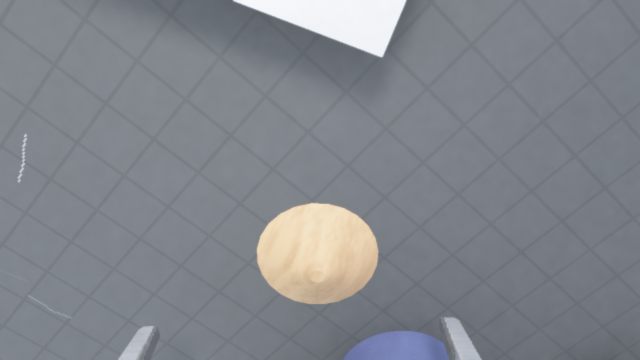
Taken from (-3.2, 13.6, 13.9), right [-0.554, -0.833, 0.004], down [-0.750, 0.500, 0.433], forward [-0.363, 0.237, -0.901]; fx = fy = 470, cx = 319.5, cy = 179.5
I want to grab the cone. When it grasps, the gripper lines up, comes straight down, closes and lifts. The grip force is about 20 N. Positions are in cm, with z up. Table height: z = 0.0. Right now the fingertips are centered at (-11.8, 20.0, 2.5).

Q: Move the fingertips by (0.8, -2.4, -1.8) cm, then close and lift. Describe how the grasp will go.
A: It slips out as the fingers close.
